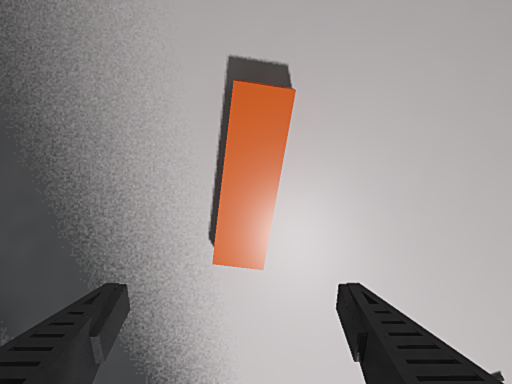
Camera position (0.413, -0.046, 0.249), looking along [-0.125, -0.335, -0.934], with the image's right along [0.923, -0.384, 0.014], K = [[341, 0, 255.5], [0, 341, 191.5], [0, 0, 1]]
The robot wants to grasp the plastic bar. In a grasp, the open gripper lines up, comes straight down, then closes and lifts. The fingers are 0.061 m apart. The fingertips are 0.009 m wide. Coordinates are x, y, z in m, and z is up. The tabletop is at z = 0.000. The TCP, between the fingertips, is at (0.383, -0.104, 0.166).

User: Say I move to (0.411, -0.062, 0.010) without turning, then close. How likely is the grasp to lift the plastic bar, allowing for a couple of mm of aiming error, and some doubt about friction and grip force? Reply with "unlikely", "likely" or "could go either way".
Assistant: likely

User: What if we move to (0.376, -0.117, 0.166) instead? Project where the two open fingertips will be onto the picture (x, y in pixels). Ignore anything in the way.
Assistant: (131, 335) and (328, 334)

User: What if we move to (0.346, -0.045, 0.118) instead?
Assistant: (8, 128) and (169, 129)

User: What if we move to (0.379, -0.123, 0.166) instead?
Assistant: (147, 346) and (341, 345)

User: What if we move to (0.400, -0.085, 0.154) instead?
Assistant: (160, 204) and (360, 205)

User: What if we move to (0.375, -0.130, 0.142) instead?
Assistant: (165, 314) and (323, 313)

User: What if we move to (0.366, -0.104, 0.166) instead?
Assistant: (78, 314) and (282, 314)

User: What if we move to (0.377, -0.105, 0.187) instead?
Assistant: (78, 364) and (332, 362)
